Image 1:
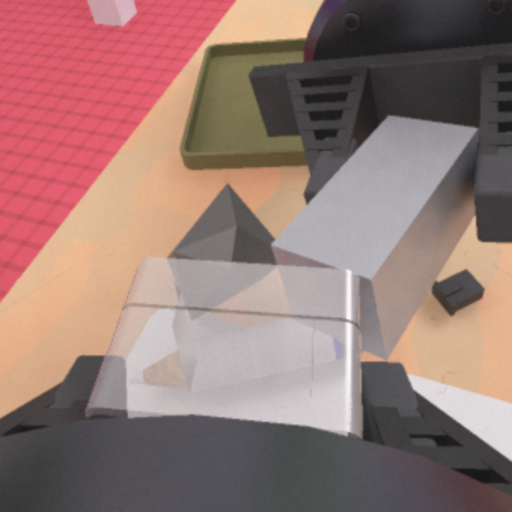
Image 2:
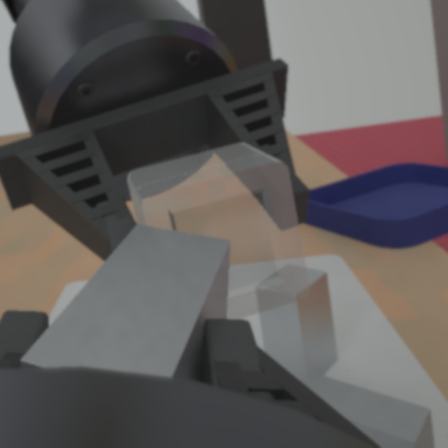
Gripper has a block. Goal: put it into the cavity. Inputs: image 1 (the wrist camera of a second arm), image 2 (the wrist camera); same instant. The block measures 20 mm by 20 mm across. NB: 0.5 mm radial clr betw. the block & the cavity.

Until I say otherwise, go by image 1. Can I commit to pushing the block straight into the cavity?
Not yet. Swing the block's tail end 29.9° left and 3.1° away from the camera, pivoting on its tip. Turn it 13.6° counterclockwise, as seen from its tail end. Move the block 12.7 mm left and 1.0 mm away from the camera. Then slide it straight in.
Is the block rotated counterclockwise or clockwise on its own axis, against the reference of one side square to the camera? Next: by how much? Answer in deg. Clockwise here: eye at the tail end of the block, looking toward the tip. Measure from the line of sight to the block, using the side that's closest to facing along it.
clockwise, 32.1°
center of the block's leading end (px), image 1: [328, 302]
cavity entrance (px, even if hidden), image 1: [251, 327]
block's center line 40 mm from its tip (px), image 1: [425, 172]
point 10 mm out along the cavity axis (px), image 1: [258, 279]
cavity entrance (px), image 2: [229, 249]
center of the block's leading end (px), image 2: [181, 275]
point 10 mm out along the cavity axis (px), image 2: [245, 267]
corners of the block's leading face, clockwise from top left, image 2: [137, 224], [230, 239], [226, 327], [136, 307]
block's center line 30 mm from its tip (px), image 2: [130, 368]
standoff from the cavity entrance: 6.0 mm
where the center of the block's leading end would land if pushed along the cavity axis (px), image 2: [174, 263]
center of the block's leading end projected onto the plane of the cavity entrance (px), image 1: [327, 332]
